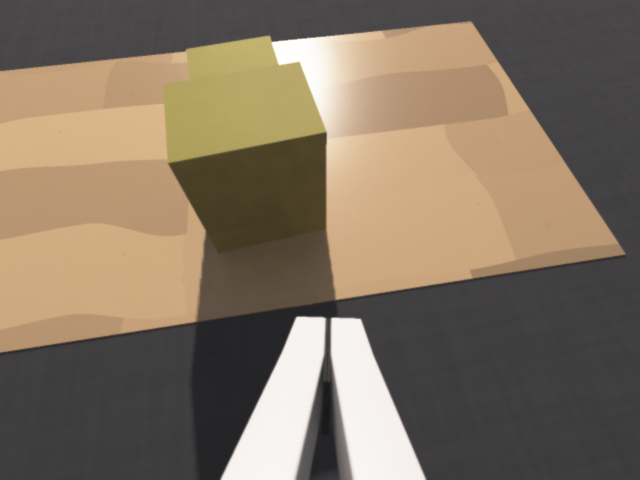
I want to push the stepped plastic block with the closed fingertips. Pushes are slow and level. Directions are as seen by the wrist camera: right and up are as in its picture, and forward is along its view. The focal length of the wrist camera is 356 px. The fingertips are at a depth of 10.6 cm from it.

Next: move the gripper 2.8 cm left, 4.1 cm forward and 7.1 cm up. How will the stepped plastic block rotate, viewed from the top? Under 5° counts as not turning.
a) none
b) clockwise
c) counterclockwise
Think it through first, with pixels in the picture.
The push goes from (327, 341) to (257, 141).
In the picture, it goes mostly up.
The center of mass is at (249, 137). Projected to the push's height, it's at (240, 100).
The push's line passes through the center of mass.
Pushing up, through the center of mass, slides it with almost no turn.
Answer: a

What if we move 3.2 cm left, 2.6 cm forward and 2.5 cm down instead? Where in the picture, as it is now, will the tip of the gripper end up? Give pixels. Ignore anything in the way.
(239, 388)

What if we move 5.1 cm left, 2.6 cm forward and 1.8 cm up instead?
(188, 273)

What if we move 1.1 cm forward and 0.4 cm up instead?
(327, 318)

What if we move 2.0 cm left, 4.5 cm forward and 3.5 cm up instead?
(279, 228)
